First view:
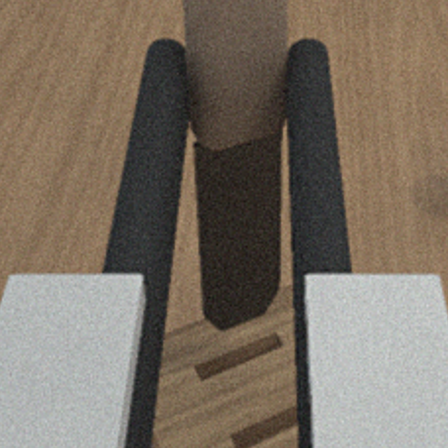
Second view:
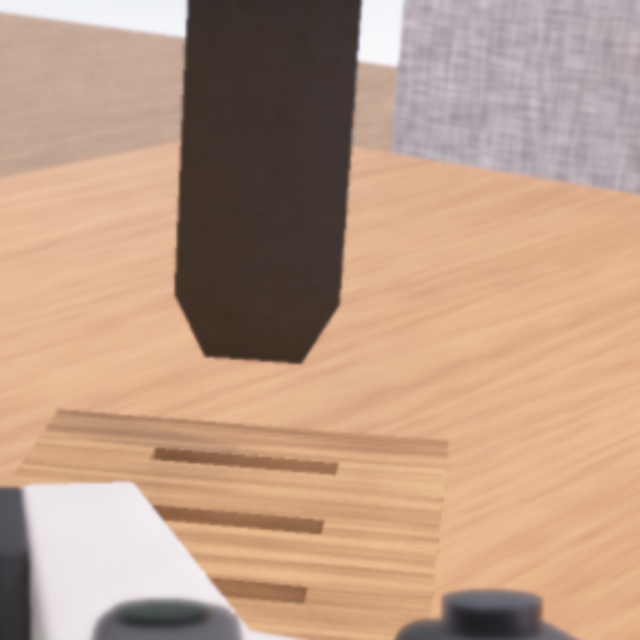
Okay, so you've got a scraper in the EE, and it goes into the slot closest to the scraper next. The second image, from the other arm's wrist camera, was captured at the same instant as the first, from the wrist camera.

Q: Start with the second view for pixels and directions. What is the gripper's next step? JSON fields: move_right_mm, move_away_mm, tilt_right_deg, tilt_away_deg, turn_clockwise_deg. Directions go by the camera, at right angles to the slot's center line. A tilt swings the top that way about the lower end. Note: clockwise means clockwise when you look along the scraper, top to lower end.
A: {"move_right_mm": -0.4, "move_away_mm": 1.0, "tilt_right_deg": 0, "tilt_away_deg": 0, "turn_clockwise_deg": 0}
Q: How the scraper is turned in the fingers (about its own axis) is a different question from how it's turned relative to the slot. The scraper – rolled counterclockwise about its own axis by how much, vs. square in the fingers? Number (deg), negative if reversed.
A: 27
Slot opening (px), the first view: [239, 356]
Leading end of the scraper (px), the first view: [242, 322]
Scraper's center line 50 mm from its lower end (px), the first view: [239, 171]
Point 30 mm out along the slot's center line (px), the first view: [237, 276]
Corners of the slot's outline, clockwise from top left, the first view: [193, 366], [276, 332], [284, 345], [201, 381]
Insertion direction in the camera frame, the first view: [0.00, 0.85, 0.53]
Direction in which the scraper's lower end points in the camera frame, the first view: [0.00, 0.85, 0.53]
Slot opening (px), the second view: [244, 461]
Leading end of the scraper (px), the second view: [253, 360]
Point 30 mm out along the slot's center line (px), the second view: [257, 233]
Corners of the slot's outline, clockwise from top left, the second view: [155, 447], [338, 462], [335, 475], [149, 459]
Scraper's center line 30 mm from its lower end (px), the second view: [267, 122]
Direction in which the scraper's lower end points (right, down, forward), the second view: [-0.02, 0.92, 0.38]
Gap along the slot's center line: 14 mm
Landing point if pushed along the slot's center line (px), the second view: [247, 463]
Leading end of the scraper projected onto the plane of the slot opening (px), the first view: [242, 358]
